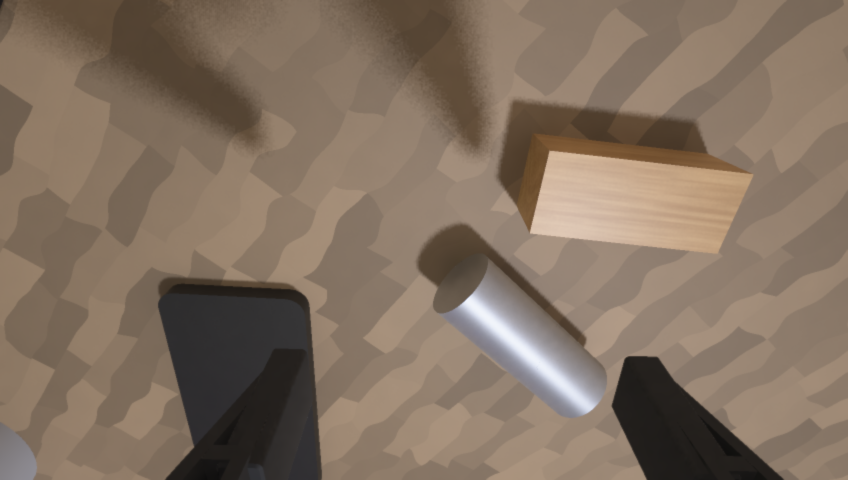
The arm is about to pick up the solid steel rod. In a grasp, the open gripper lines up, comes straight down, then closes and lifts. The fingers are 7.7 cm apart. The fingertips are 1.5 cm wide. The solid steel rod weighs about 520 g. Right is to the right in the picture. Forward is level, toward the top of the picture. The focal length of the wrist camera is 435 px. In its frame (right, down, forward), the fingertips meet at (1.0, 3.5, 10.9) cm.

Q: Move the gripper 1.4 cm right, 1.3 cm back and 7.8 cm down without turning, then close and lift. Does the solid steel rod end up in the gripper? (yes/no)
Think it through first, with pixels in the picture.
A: Open fingertips: (391, 268) and (572, 272)
Their height above the table: 1.4 cm
Way in: clear.
The fingers overlap it by 1.8 cm from their tips.
They meet a corner or a slope.
That's too steep for friction to hold.
Answer: no

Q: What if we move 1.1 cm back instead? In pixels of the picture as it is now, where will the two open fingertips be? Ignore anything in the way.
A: (315, 406) and (608, 413)

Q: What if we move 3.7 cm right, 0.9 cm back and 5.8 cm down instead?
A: (447, 285) and (651, 289)

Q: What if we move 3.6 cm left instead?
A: (167, 374) and (472, 380)

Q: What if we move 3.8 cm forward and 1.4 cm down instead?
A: (307, 212) and (624, 218)
